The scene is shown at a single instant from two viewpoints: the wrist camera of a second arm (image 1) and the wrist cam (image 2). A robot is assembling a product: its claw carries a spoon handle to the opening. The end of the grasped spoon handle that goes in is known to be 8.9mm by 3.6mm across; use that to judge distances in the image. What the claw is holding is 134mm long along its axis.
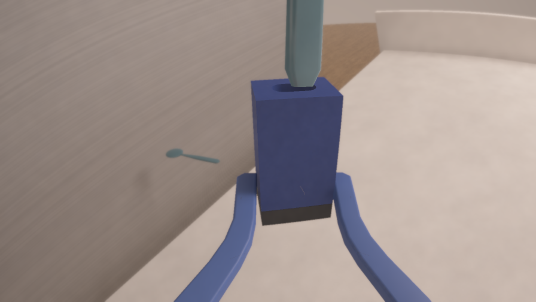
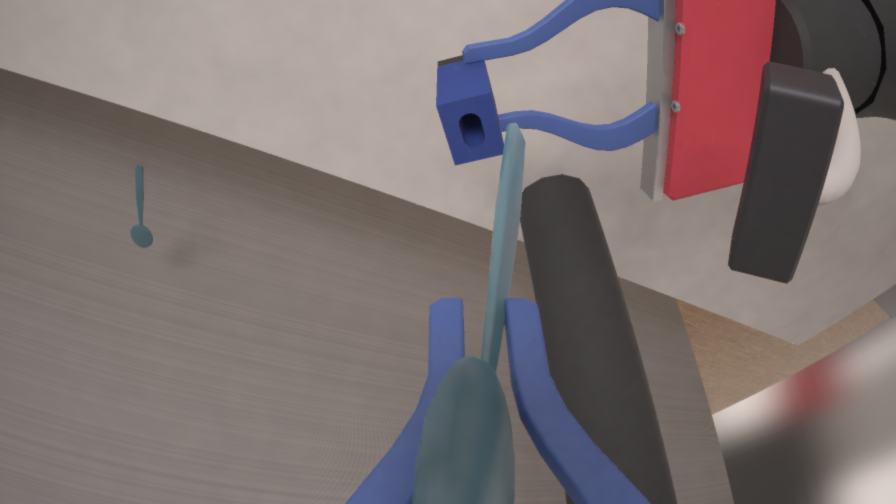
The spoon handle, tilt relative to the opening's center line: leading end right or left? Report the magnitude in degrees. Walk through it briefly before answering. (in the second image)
Leading end at (516, 130)
50 mm back along its center line: (506, 223)
If it were straight, that would be at (541, 229)
The difference has a component of 33.6 px left
At about 4.29 px/mm, that's 33.6 / 4.29 = 7.8 mm
Its rear end leans asin(7.8 / 50) = 9° that way, so its leading end points right
Answer: Right, 9°

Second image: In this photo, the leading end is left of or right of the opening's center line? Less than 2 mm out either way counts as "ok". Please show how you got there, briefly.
Leading end at (516, 130), opening at (472, 130)
Gap along the axis ≈ 4.8 mm
Pushed straight in, it lands at (514, 123)
Its miss has a component of 43.3 px right
Scale that way ≈ 3.11 px/mm
Offset = 43.3 / 3.11 = 13.9 mm
Answer: Right

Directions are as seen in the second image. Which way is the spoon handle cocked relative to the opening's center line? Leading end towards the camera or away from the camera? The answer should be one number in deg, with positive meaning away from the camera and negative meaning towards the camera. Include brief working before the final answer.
If it were straight, the spoon handle would be seen about 28° from end-on
It's seen about 25° from end-on
Its rear end leans 28 - 25 = 3° towards the camera, so its leading end points away from the camera
Answer: +3

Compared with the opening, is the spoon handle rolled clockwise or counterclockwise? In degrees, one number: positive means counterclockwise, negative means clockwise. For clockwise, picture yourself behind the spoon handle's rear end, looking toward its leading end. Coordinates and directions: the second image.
+13

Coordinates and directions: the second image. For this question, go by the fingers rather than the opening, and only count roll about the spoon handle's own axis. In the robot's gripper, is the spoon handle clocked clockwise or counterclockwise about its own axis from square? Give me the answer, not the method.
Counterclockwise
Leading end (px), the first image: (302, 86)
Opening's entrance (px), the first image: (294, 87)
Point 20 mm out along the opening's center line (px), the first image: (293, 15)
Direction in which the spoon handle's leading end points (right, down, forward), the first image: [-0.02, 0.93, 0.36]
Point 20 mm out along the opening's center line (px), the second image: (475, 162)
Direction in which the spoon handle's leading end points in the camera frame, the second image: [0.16, -0.63, 0.76]
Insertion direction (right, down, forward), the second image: [-0.01, -0.66, 0.76]
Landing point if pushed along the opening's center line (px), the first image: (301, 105)

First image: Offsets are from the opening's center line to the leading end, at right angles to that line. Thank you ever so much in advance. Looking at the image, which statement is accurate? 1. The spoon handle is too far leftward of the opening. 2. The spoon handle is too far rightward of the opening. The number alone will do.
2

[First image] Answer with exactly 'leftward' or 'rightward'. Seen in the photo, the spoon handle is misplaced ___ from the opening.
rightward
